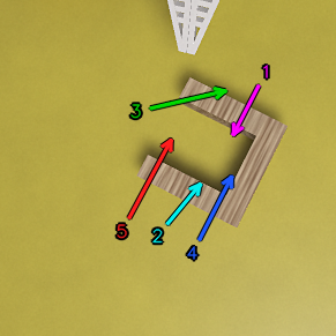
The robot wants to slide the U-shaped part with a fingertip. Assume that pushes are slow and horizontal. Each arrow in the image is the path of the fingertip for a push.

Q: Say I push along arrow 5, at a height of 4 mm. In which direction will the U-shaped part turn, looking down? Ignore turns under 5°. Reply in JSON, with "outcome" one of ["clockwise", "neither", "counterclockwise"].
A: {"outcome": "clockwise"}
